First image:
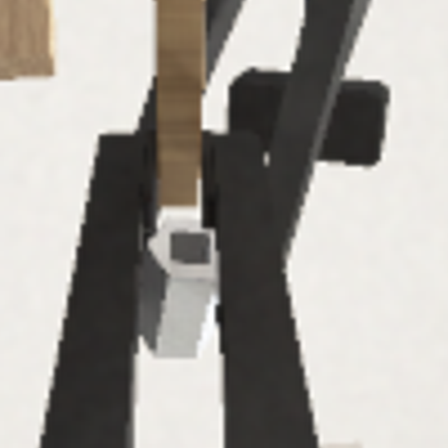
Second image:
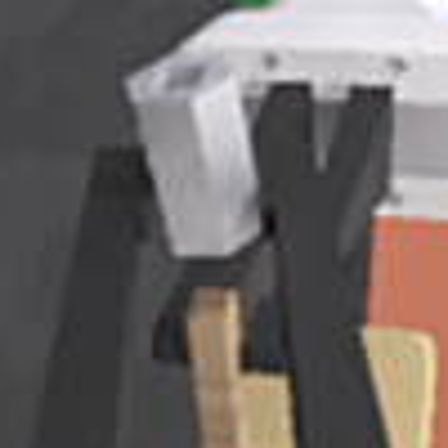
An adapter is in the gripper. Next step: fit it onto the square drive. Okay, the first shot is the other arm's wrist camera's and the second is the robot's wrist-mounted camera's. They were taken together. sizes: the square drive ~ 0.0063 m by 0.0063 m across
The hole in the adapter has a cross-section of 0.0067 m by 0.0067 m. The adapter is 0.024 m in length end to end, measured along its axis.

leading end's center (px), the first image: (190, 247)
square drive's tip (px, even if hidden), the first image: (179, 195)
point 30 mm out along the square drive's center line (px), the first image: (179, 302)
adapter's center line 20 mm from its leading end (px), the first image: (176, 315)
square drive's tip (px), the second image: (210, 301)
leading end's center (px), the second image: (214, 228)
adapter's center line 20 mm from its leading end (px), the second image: (185, 104)
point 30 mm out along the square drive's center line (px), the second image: (191, 130)
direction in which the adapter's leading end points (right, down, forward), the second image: [0.19, 0.85, 0.49]
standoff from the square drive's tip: 14.0 mm
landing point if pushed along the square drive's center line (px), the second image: (222, 303)
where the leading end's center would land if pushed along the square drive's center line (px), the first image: (191, 193)
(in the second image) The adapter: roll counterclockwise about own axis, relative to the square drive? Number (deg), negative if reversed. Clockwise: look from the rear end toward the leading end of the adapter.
-1
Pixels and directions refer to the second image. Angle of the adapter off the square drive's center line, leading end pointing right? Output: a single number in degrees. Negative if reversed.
6
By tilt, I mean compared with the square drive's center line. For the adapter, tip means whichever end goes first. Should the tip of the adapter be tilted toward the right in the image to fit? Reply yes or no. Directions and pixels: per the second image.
no
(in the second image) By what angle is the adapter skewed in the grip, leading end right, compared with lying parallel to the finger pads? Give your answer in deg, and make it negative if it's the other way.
11
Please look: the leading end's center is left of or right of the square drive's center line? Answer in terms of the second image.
right
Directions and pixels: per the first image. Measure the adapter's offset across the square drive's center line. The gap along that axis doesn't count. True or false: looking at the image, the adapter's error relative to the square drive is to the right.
True
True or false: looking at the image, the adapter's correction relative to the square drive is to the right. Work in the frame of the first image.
False
